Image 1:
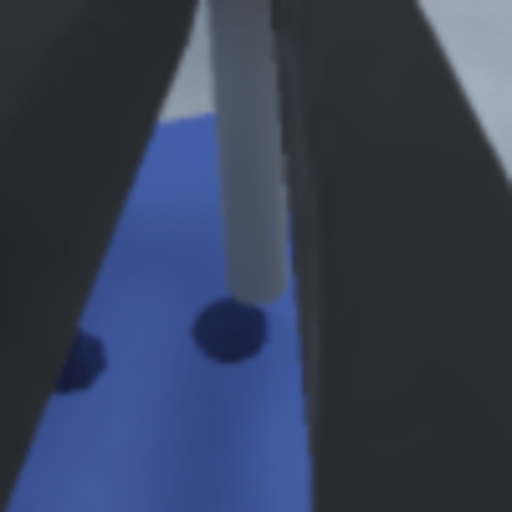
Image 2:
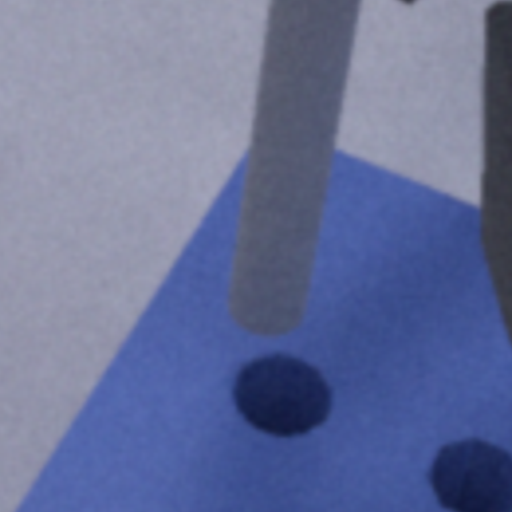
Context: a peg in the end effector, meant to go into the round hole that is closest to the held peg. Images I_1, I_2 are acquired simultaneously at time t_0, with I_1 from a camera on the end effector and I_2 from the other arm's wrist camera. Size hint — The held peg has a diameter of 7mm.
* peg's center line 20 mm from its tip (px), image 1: (250, 158)
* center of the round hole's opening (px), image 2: (282, 393)
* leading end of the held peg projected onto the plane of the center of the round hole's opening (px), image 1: (260, 332)
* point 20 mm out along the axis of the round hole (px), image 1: (222, 214)
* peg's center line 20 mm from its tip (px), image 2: (290, 155)
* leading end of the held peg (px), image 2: (266, 305)
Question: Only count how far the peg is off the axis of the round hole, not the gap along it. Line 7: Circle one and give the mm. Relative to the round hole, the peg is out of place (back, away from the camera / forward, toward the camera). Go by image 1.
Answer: Forward, toward the camera, 0.8 mm
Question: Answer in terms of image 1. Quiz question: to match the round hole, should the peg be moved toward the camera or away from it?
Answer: Away from it
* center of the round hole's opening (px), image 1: (231, 328)
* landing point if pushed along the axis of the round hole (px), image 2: (256, 369)
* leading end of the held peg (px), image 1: (257, 279)
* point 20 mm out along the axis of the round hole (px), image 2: (306, 254)
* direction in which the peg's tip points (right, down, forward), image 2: [-0.06, 0.69, 0.72]
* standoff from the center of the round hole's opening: 9.6 mm
